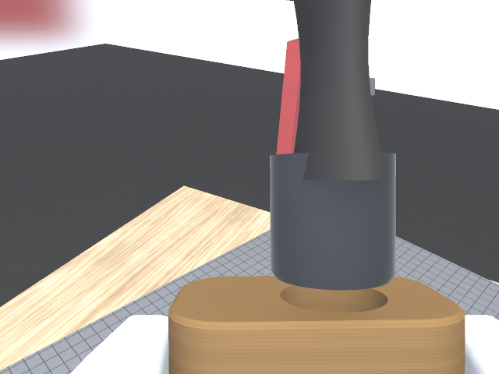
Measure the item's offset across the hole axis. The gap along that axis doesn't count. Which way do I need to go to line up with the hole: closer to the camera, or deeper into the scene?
Deeper into the scene.
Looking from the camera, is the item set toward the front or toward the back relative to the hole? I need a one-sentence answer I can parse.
It is set toward the front.
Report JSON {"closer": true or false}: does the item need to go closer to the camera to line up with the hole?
{"closer": false}
